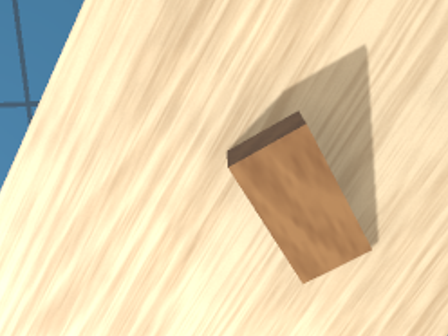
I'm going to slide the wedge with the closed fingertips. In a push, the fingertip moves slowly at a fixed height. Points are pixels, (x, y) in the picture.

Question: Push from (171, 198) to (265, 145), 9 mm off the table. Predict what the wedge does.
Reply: It slides, and turns clockwise by about 30° (seen from above).
